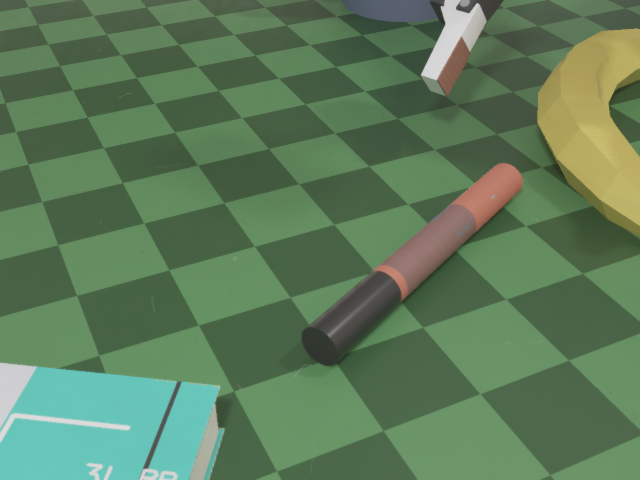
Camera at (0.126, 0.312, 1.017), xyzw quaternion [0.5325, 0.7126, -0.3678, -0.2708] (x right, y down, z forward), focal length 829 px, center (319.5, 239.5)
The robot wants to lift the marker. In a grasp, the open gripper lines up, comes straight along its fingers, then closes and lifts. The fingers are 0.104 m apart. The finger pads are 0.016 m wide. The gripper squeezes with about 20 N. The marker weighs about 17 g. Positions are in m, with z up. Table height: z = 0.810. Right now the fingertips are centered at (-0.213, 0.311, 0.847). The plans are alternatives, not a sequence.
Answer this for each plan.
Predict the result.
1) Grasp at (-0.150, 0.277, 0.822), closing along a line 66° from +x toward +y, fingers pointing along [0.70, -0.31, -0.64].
It's held firmly, and lifts cleanly.
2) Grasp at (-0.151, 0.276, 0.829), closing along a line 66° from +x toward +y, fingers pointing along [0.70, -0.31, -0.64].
It slips out of the fingers as they lift.
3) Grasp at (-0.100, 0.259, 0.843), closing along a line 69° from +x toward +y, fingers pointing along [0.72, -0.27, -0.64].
The fingers miss it, and close on air.
